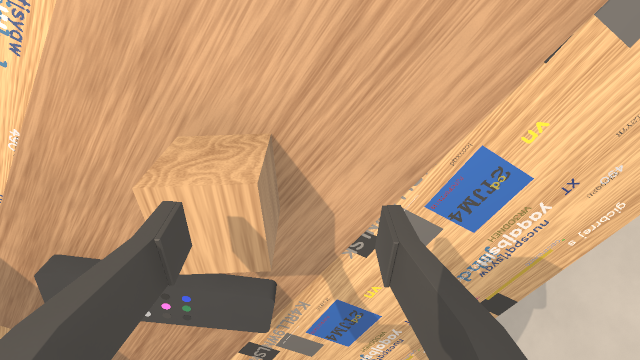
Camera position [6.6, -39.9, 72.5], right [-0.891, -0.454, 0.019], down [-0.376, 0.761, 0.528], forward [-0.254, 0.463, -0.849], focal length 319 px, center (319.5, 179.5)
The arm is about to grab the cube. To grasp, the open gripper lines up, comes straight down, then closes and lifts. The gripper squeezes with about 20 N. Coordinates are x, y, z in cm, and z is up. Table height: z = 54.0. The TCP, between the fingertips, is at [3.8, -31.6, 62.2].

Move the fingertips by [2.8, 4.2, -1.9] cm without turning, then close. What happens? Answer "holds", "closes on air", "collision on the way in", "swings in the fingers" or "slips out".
closes on air

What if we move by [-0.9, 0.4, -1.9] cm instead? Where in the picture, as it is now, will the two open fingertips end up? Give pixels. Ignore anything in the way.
[218, 209] and [382, 212]

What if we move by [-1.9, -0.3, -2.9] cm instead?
[246, 195] and [402, 198]

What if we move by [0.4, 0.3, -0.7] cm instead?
[183, 215] and [364, 217]

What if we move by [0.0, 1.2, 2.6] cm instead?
[155, 293] and [373, 295]

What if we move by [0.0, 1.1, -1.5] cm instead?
[192, 220] and [360, 222]

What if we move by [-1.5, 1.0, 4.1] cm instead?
[184, 341] and [420, 341]

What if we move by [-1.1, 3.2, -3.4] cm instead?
[211, 231] and [352, 233]

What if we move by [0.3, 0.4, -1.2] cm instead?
[188, 210] and [363, 213]
